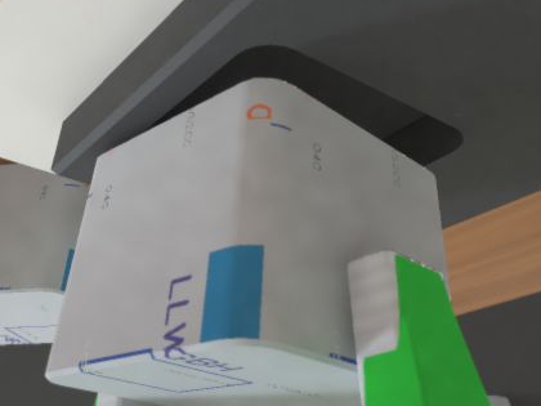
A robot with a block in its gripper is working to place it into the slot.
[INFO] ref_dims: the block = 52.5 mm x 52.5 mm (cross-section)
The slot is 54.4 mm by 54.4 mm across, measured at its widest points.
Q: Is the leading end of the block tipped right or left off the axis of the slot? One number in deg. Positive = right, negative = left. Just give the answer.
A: 2
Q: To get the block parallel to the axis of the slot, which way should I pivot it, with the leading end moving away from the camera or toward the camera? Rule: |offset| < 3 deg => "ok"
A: ok
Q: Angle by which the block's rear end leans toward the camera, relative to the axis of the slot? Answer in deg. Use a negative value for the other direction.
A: -1
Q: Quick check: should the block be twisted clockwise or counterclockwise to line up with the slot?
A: counterclockwise
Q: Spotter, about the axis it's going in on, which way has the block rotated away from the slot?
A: Clockwise
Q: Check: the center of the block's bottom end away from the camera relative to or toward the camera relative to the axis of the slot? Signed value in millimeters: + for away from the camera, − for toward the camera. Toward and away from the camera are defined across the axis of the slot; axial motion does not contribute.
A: 1.5
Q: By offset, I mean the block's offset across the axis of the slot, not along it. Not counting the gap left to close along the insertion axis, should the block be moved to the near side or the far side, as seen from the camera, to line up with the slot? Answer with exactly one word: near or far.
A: near
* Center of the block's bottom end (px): (265, 169)
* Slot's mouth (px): (287, 150)
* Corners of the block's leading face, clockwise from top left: (90, 160), (267, 69), (442, 178), (263, 234)
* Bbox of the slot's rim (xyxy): [108, 33, 478, 225]
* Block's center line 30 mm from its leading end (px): (256, 328)
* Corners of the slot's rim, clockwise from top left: (108, 161), (262, 33), (478, 139), (304, 225)
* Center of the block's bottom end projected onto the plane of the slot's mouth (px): (265, 154)
